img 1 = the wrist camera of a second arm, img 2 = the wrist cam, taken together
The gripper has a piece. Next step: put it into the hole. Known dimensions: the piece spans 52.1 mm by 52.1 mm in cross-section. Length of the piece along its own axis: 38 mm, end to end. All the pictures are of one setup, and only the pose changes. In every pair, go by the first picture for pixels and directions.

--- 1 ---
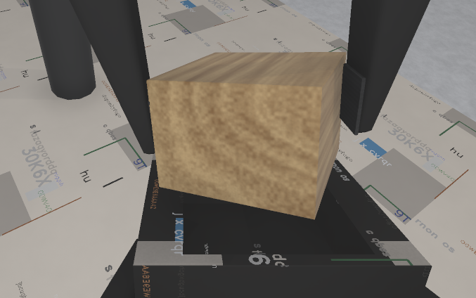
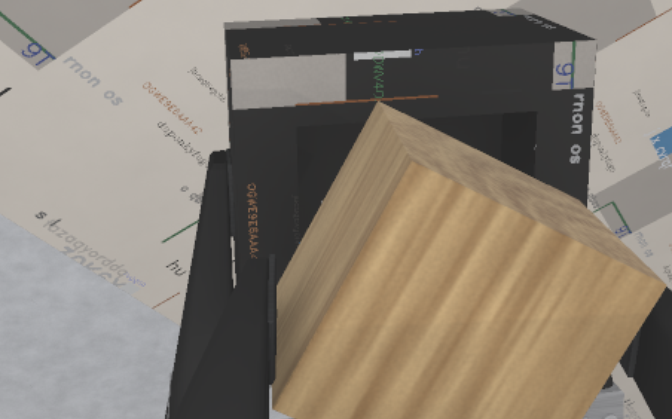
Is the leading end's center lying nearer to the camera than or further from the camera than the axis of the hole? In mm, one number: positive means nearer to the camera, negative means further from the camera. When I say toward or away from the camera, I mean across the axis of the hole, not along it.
-2
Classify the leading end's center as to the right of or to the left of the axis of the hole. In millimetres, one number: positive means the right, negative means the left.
-3
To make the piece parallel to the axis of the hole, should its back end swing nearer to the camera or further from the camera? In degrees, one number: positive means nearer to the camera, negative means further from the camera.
0.5
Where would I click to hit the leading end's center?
(254, 167)

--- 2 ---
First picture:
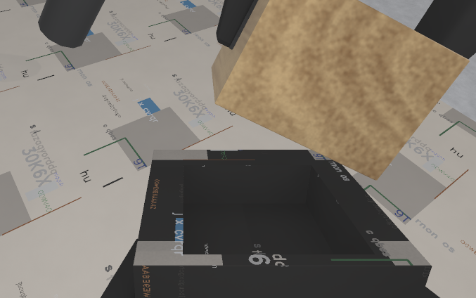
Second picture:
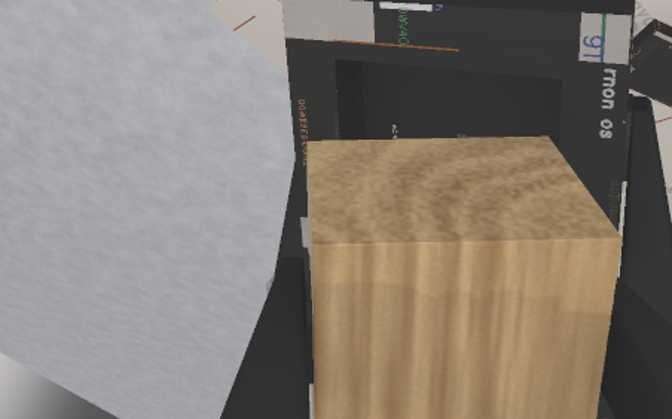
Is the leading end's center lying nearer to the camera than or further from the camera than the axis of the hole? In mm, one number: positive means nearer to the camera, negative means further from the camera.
-2
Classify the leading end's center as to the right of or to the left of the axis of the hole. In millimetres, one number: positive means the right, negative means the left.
4
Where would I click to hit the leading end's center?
(279, 114)
